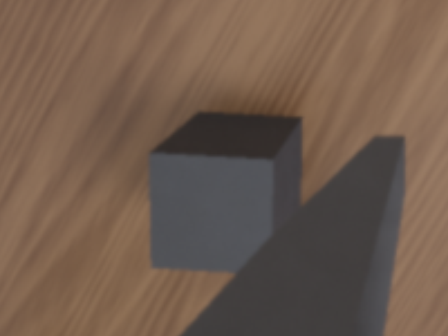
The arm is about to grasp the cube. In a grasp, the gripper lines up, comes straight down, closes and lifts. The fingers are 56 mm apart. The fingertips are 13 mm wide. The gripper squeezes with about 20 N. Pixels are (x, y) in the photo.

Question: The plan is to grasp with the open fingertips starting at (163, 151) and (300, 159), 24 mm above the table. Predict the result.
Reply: It's held firmly, and lifts cleanly.
